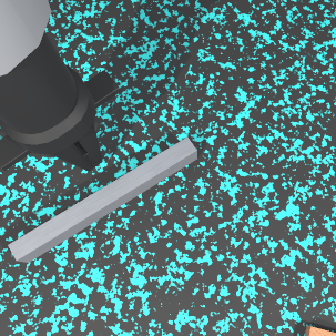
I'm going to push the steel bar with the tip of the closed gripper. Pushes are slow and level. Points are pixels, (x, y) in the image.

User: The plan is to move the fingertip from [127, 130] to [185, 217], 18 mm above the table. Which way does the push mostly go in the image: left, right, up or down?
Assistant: down

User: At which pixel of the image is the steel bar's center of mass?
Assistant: [108, 199]

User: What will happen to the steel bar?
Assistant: It slides, and turns clockwise by about 35° (seen from above).
